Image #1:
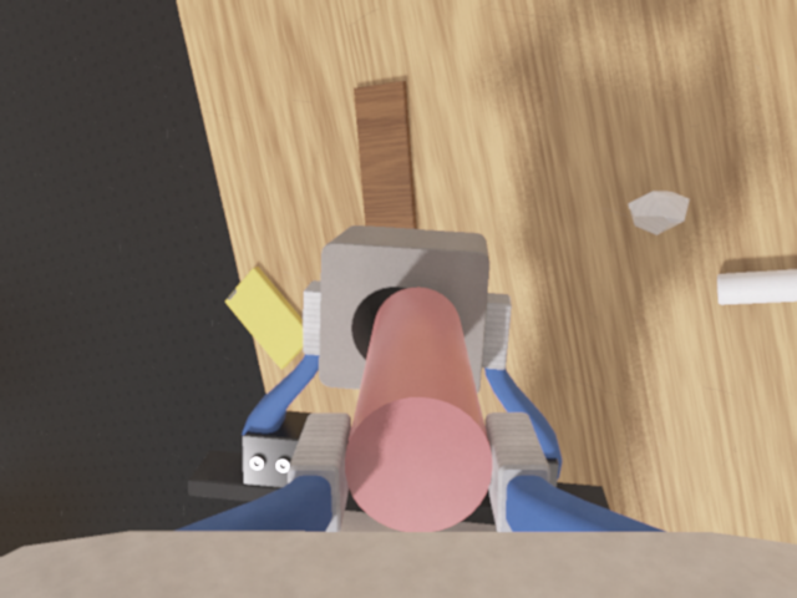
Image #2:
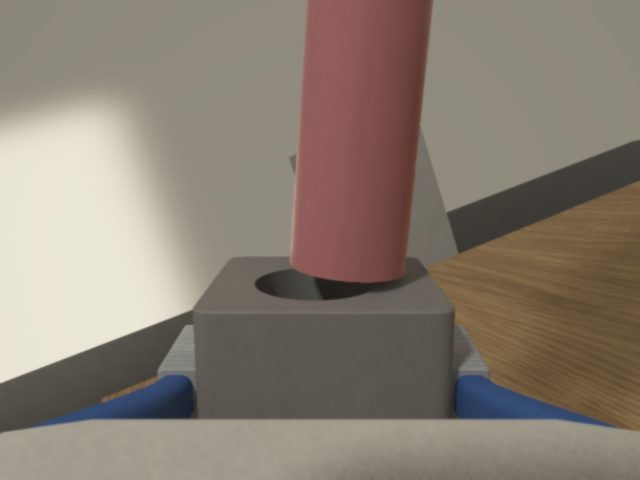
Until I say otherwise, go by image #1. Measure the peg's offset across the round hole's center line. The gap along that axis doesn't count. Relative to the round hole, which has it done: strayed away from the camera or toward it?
toward
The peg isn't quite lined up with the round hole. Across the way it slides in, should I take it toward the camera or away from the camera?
away
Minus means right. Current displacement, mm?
-5.5 mm
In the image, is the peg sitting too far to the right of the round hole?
Yes
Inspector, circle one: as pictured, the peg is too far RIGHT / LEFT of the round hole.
Right
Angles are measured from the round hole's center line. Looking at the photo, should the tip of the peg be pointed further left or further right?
It should be pointed further right.
